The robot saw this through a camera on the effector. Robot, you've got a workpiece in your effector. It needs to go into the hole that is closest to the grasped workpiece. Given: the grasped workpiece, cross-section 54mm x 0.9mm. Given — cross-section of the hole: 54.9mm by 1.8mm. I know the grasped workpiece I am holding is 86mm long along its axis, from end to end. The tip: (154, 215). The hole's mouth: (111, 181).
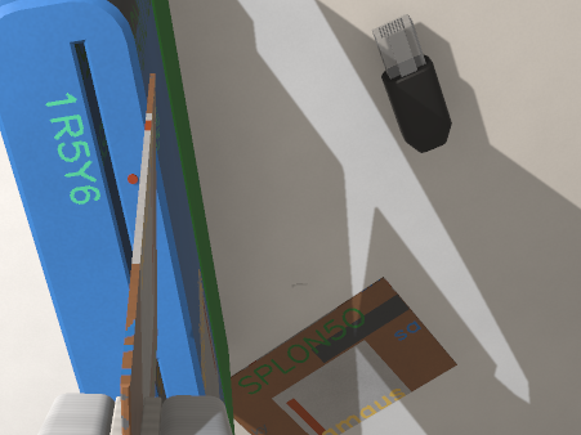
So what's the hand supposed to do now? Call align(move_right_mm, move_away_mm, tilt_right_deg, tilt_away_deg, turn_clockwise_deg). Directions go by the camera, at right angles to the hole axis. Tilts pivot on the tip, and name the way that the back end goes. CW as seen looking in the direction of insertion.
align(-8.9, 0.2, 0, 1, -10)
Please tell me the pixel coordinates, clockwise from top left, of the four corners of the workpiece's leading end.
(150, 81), (155, 81), (157, 328), (153, 328)
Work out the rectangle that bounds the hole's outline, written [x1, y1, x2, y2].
[74, 46, 141, 294]
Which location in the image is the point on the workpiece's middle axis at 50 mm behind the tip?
(144, 378)
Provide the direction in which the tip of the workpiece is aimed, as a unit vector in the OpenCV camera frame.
[-0.02, -0.57, 0.82]
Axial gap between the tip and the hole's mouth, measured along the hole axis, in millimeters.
12.6 mm
